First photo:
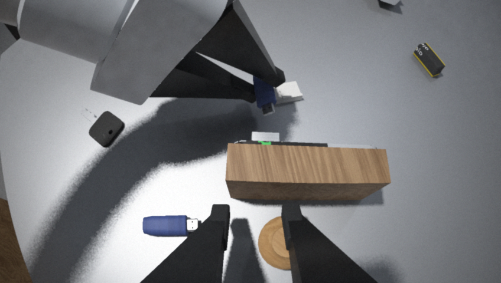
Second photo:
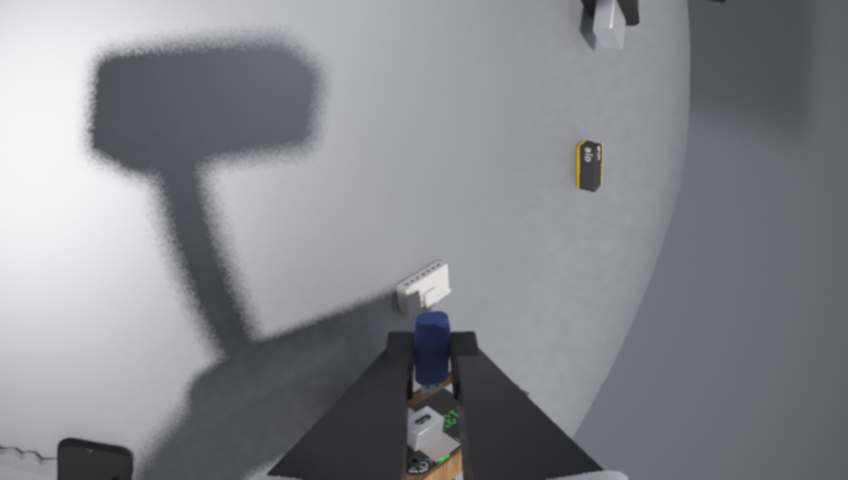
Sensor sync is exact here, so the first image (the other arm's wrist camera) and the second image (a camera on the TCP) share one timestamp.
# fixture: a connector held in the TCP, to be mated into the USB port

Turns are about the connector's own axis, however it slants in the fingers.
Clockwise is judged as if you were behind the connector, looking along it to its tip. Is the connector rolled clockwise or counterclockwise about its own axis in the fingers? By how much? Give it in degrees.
counterclockwise, 16 deg

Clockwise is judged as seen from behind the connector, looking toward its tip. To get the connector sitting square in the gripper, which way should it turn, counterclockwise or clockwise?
clockwise

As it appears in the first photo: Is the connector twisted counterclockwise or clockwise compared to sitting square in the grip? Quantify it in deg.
clockwise, 16 deg

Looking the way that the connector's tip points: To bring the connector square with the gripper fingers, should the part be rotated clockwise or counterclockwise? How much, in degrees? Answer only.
clockwise, 16 deg
